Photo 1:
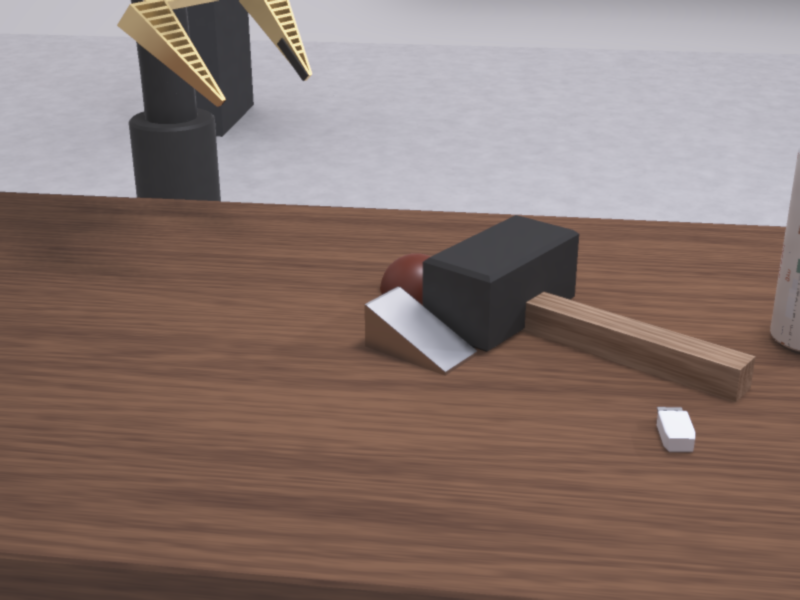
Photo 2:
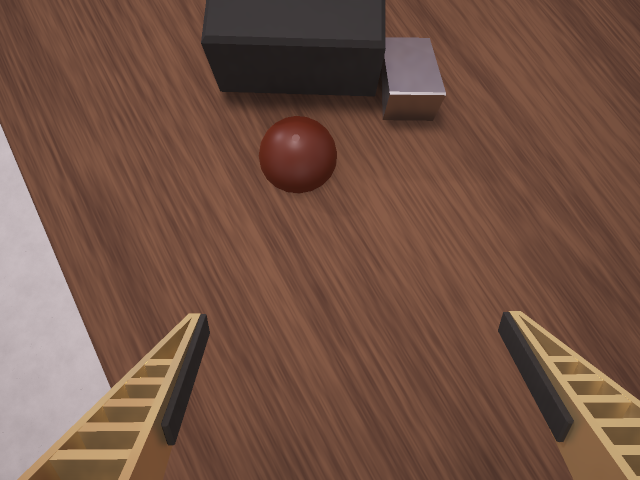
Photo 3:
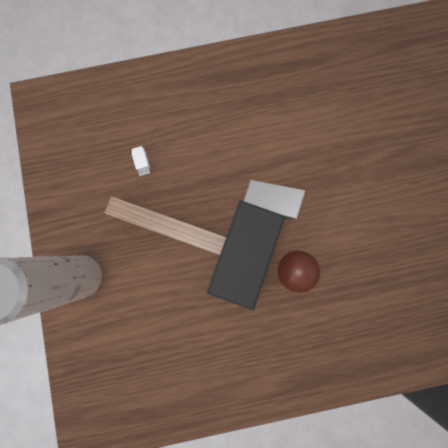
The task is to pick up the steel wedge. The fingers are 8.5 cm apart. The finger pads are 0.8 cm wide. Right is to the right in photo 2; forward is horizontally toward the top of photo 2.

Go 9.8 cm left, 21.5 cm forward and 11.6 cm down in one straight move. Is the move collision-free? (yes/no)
no
